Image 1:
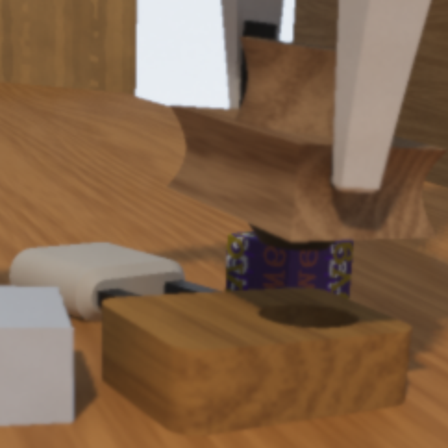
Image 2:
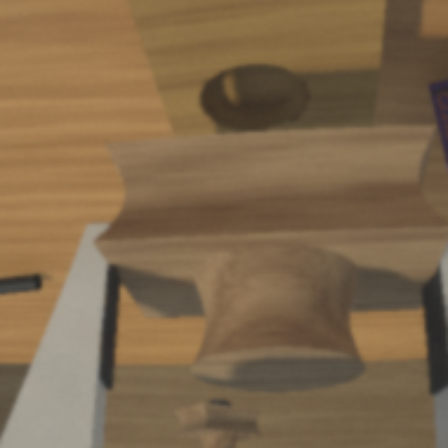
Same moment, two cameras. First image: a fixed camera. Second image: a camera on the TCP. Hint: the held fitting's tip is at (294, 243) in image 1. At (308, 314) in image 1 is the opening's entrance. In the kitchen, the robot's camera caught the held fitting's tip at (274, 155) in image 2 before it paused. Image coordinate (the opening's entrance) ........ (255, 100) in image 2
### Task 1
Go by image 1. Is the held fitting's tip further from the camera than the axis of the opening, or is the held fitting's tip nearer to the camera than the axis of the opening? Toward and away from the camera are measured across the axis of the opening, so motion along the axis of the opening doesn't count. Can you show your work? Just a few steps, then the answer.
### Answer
Image 1: leading end at (294, 243), opening at (308, 314)
Image 2: leading end at (274, 155), opening at (255, 100)
Let g be the gap along the axis, d the offset away from image 1's camera, and s the offset to the right in image 1
s ≈ -3.9 mm
In image 1 it looks 15.7 mm out along the axis: 0.97 g + 0.24 d = 15.7
In image 2 it looks 3.0 mm across the axis (right is positive): 0.87 d - 0.49 s = 3.0
Solving: g = 15.9 mm, d = 1.3 mm
Answer: Further
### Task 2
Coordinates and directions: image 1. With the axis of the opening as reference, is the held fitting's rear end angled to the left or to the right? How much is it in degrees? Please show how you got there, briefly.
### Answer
Leading end at (294, 243)
30 mm back along its center line: (305, 104)
If it were straight, that would be at (303, 103)
The difference has a component of 1.9 px to the right
At about 4.77 px/mm, that's 1.9 / 4.77 = 0.4 mm
Its rear end leans asin(0.4 / 30) = 1° that way, so its leading end points to the left
Answer: Right, 1 degree
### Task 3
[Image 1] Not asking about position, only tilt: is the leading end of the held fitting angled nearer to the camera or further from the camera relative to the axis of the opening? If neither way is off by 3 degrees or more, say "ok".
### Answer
ok
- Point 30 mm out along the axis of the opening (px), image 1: (317, 181)
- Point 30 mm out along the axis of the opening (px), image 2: (262, 229)
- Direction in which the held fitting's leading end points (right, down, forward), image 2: [0.02, -0.92, 0.38]
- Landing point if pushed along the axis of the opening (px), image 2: (269, 90)
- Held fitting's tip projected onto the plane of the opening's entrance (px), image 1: (290, 312)
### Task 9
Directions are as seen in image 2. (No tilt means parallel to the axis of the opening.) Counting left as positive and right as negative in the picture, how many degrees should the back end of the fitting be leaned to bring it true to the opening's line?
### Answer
-2°
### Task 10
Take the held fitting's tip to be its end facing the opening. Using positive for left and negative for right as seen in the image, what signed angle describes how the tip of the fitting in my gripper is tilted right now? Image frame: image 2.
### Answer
-2°
